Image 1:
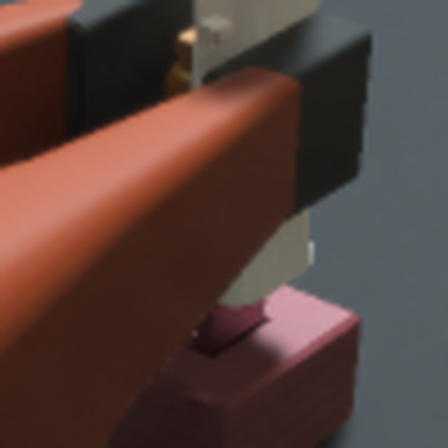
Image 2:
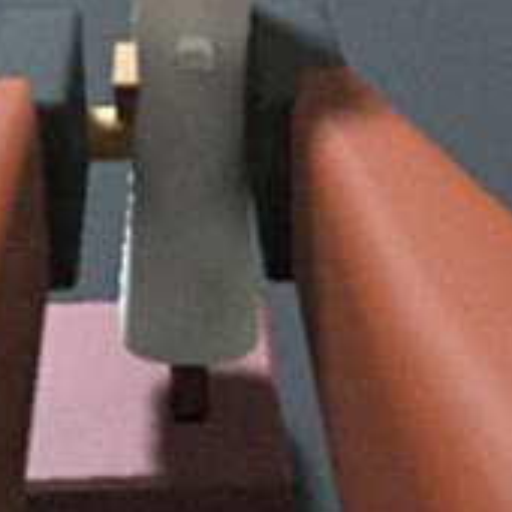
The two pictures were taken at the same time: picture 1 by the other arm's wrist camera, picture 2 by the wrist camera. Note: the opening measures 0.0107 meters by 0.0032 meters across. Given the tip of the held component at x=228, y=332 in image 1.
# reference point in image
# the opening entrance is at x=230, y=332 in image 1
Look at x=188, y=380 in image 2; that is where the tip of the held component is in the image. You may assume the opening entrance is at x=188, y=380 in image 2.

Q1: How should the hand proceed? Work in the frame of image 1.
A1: It's lined up and straight, so slide it straight in.
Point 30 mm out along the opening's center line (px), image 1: x=244, y=83
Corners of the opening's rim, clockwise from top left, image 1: x=189, y=346, x=247, y=309, x=269, y=318, x=212, y=356
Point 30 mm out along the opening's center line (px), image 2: x=179, y=107
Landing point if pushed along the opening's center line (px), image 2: x=188, y=382
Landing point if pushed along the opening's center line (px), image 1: x=228, y=333
